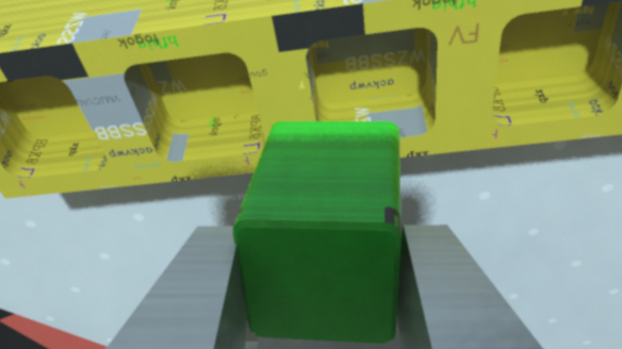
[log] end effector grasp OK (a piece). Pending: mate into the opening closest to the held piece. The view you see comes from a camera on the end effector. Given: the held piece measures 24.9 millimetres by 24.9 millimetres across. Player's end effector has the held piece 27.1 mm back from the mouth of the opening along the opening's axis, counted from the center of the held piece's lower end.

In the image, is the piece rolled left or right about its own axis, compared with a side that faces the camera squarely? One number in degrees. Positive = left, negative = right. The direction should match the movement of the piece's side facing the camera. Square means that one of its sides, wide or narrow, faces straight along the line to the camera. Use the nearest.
9
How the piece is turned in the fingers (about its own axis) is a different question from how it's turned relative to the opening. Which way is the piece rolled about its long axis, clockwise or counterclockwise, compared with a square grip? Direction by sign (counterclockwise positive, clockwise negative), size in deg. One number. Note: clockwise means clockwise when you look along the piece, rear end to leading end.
2
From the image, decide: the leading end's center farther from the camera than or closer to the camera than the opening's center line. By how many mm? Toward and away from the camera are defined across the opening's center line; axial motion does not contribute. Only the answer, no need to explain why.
Farther, 1 mm
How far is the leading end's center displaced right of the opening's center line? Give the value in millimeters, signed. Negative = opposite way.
-10
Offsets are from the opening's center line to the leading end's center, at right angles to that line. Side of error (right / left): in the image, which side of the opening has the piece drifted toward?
Left
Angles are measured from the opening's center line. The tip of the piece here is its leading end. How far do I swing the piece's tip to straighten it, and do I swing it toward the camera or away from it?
12°, toward the camera
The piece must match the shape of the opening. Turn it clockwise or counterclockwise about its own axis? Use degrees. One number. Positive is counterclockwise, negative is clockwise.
4
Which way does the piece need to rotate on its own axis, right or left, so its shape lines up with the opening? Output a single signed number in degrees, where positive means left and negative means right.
4
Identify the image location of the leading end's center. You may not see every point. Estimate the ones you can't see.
(335, 175)
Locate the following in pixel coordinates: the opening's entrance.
(373, 91)
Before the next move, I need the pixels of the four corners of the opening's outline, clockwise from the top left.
(303, 42), (438, 24), (434, 133), (319, 145)
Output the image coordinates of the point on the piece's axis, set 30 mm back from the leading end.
(320, 270)
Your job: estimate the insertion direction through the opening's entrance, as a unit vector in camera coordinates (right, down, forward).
[0.01, -0.76, 0.65]
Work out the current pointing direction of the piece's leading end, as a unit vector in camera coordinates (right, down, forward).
[0.12, -0.61, 0.78]
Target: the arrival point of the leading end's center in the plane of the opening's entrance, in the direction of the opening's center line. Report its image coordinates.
(332, 97)
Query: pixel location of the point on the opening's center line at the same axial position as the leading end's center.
(382, 169)
